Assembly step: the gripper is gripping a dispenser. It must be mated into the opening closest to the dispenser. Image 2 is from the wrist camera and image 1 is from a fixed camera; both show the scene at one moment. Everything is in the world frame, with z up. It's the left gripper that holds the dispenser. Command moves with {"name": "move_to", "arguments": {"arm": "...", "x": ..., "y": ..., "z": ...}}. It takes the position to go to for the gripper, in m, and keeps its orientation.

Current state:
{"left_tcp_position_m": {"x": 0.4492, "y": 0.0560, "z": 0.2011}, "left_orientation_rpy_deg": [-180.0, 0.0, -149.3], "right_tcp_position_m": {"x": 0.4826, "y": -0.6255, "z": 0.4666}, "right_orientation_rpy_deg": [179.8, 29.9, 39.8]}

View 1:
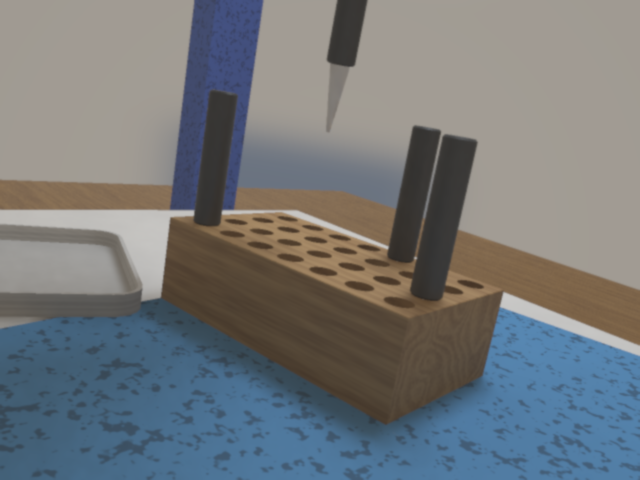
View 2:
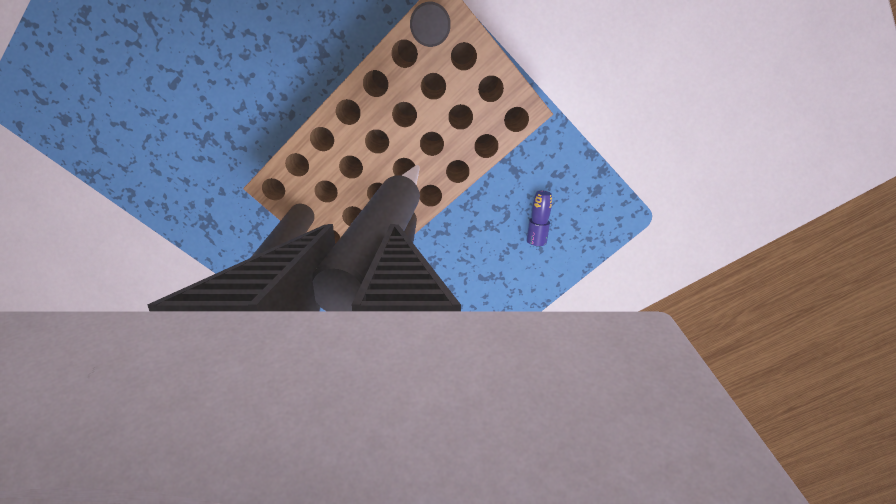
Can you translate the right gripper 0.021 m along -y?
{"name": "move_to", "arguments": {"arm": "right", "x": 0.4826, "y": -0.6465, "z": 0.4666}}
